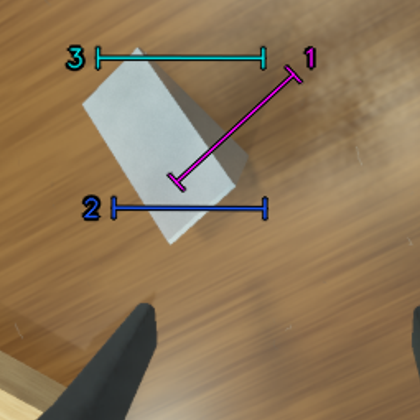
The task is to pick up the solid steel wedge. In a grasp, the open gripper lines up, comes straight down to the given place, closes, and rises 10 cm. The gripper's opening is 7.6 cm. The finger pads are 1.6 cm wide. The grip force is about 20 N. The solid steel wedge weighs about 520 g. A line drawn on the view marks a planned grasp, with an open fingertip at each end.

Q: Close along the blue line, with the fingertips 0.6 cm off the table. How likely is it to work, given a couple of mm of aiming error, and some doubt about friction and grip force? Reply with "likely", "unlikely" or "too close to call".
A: unlikely
